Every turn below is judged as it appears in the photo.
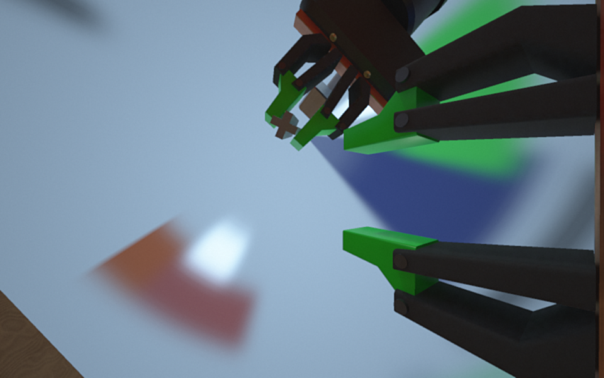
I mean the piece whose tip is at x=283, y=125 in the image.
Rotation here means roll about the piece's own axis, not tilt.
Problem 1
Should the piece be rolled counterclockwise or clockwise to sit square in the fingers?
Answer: clockwise
